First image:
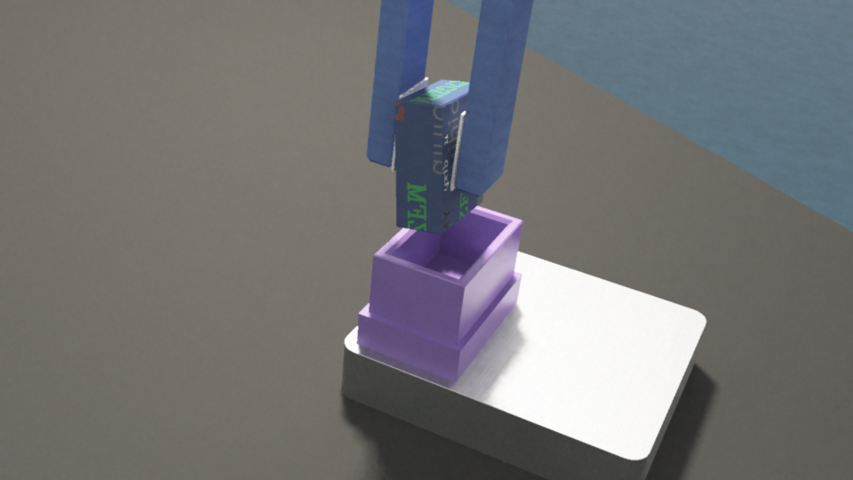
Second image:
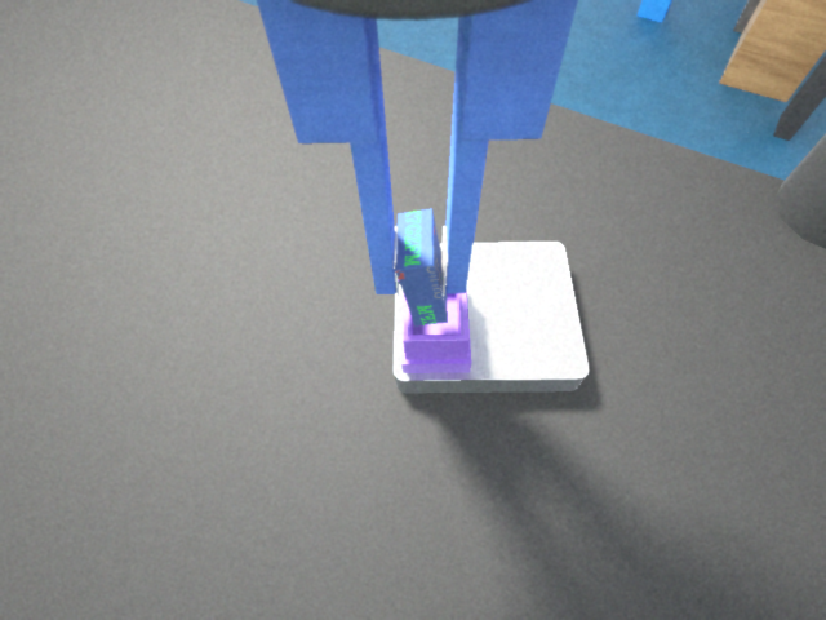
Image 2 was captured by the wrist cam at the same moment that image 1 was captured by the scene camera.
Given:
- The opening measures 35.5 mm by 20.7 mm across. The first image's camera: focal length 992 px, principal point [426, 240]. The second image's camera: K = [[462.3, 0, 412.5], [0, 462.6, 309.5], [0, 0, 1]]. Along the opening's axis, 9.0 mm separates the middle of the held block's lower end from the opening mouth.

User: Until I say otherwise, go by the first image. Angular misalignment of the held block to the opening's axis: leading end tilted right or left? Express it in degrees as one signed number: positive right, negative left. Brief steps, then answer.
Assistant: Leading end at [441, 214]
30 mm back along its center line: [441, 106]
If it were straight, that would be at [453, 113]
The difference has a component of 12.7 px left
At about 3.85 px/mm, that's 12.7 / 3.85 = 3.3 mm
Its top leans asin(3.3 / 30) = 6° that way, so its leading end points right
=> 6

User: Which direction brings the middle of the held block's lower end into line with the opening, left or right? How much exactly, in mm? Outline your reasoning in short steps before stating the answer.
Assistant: Leading end at [441, 214], opening at [451, 236]
Gap along the axis ≈ 9.0 mm
Pushed straight in, it lands at [437, 242]
Its miss has a component of 13.2 px left
Scale that way ≈ 3.58 px/mm
Offset = 13.2 / 3.58 = 3.7 mm
=> 3.7 mm right

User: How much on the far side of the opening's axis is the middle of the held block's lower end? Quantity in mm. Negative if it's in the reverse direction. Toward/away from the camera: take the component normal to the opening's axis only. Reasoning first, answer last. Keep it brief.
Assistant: The first image: leading end at [441, 214], opening at [451, 236]
The second image: leading end at [431, 296], opening at [435, 296]
Let g be the gap along the axis, d the offset away from the first image's camera, and s the offset to the right in the first image
s ≈ -3.7 mm
In the first image it looks 5.5 mm out along the axis: 0.86 g + 0.51 d = 5.5
In the second image it looks -0.1 mm out along the axis: 0.52 g + 0.79 d + 0.33 s = -0.1
Solving: g = 9.1 mm, d = -4.6 mm
=> -4.6

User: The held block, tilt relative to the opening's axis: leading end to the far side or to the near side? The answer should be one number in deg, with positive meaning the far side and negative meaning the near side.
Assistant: -9

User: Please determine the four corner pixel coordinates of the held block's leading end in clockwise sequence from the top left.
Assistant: [396, 227], [440, 196], [482, 203], [441, 234]

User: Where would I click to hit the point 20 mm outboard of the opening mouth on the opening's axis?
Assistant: [459, 173]

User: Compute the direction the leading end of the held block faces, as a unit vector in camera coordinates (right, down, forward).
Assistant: [0.00, 0.93, 0.36]

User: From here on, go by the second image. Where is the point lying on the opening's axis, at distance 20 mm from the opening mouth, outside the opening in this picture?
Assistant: [435, 269]

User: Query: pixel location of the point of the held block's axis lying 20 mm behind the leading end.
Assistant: [421, 264]

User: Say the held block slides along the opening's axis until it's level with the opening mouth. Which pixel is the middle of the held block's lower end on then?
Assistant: [431, 307]
